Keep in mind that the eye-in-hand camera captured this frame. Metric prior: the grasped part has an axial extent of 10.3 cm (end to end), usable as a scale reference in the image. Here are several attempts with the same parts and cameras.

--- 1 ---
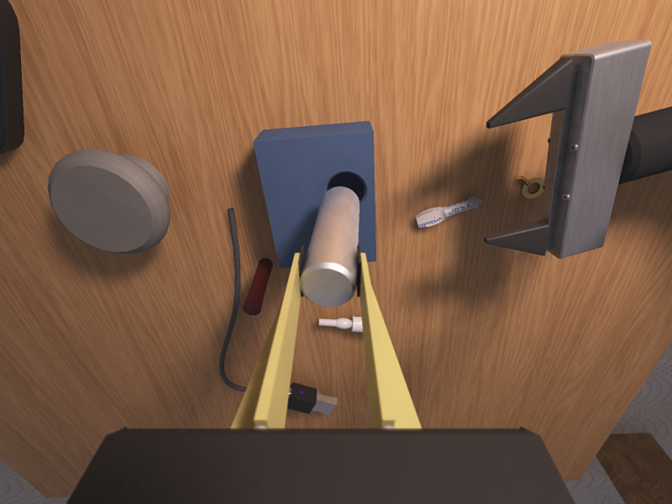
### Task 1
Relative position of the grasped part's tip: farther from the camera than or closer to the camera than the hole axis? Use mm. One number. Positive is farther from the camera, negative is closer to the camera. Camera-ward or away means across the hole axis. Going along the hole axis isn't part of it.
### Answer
+1.9
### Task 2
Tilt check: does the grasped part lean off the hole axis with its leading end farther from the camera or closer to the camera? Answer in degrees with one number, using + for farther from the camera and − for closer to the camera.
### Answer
0
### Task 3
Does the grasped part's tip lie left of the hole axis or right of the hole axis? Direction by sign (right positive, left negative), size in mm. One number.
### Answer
-4.4
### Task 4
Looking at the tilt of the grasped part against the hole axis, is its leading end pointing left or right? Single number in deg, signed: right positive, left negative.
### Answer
+4

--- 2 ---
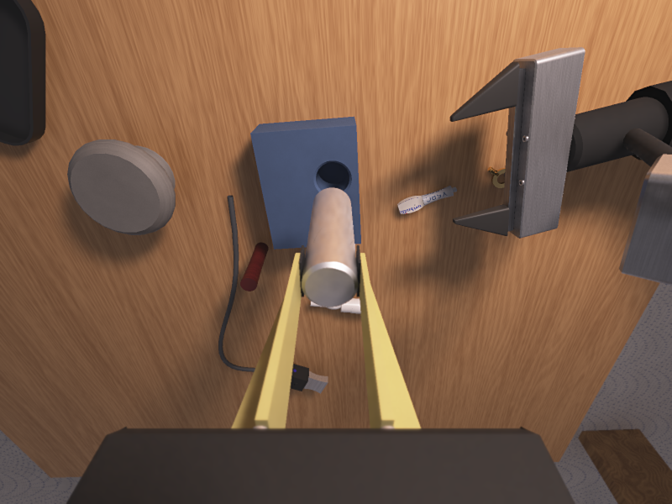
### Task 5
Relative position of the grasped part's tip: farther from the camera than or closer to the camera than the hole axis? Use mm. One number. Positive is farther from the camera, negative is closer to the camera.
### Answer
0.0
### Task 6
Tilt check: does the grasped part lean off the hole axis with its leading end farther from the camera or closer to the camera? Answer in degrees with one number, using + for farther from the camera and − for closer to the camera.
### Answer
0
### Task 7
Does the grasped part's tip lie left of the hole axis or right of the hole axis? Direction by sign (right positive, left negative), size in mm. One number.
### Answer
0.0
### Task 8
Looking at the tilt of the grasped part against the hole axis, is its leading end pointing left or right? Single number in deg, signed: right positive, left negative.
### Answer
0
